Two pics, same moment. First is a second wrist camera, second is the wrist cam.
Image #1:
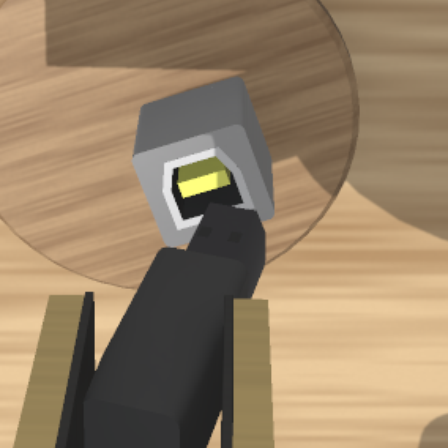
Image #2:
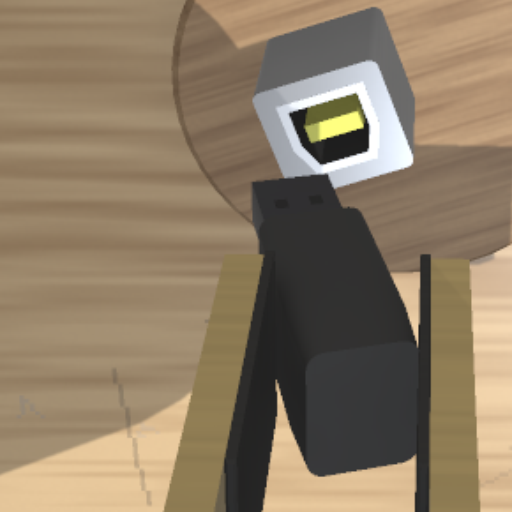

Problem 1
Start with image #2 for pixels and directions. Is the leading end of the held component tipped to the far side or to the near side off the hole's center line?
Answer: Far side
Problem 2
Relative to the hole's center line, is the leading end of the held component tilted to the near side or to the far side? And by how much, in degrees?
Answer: Far side, 7°
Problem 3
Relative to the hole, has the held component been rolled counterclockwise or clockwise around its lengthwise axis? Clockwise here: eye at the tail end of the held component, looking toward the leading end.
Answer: Clockwise
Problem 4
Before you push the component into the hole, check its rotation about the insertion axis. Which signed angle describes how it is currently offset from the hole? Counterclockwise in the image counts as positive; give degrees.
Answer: -20°
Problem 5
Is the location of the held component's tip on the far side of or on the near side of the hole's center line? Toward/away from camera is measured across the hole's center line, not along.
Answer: Far side
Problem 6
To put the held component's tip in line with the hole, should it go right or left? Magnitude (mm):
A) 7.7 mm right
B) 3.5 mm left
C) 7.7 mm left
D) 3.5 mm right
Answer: D
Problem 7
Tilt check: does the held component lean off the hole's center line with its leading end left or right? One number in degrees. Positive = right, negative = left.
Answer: -15
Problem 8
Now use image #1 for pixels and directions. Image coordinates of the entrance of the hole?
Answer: (203, 187)
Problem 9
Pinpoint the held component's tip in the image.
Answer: (233, 231)
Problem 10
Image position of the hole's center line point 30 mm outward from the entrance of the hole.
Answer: (196, 333)
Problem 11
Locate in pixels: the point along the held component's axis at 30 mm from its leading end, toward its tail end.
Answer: (148, 416)
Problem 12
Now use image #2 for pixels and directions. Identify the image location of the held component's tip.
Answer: (289, 208)
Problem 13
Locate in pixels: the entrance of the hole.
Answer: (333, 130)
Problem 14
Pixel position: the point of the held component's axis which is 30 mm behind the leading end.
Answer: (350, 374)
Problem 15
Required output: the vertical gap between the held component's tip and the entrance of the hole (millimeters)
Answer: 13.1 mm
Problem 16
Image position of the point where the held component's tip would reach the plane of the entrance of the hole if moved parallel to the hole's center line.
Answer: (300, 143)
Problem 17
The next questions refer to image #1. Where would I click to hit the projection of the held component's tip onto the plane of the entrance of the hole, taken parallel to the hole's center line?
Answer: (233, 175)
